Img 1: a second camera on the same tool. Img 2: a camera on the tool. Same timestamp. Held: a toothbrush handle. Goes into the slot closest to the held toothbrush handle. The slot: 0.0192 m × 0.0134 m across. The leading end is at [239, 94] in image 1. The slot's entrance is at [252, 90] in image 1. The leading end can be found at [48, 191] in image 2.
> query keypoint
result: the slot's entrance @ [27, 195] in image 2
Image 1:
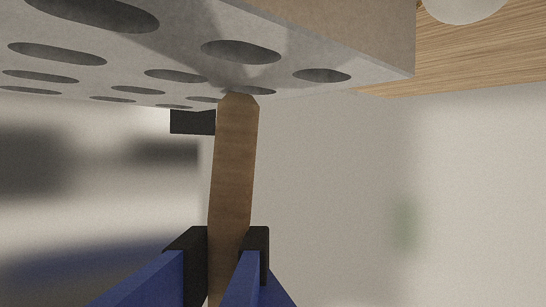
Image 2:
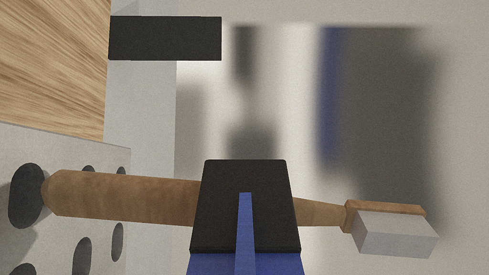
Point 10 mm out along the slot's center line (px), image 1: [252, 117]
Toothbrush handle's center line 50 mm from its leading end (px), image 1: [228, 224]
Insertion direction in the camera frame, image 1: [0.01, -1.00, -0.01]
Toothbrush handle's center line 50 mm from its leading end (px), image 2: [201, 204]
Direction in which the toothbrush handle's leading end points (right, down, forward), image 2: [-1.00, -0.09, -0.01]
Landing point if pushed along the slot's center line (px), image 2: [47, 191]
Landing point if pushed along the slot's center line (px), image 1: [239, 93]
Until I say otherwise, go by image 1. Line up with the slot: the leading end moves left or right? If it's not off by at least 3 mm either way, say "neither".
Right
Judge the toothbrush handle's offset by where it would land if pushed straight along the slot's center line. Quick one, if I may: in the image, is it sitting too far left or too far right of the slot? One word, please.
left
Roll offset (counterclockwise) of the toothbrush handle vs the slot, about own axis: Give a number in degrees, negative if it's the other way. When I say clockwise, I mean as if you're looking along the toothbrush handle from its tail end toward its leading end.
33
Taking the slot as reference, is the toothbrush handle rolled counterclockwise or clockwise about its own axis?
Counterclockwise
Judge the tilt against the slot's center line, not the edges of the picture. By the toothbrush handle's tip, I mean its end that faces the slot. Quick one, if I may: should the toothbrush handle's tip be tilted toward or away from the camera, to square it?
Toward
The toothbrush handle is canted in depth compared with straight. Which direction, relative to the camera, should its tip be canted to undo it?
Toward the camera
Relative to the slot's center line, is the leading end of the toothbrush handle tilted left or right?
Right
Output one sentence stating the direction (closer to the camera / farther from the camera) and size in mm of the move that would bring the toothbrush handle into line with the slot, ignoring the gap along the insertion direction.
Move it 6.6 mm closer to the camera.
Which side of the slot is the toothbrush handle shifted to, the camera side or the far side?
The far side, 6.6 mm.
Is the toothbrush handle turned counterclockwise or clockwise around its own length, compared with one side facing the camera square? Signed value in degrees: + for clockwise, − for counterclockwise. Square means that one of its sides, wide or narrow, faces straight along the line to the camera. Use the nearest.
3
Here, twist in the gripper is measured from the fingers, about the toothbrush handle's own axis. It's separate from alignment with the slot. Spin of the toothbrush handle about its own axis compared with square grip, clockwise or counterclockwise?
Clockwise
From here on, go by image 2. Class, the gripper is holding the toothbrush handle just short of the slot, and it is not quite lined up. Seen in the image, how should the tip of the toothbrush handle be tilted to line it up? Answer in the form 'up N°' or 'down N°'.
down 5°
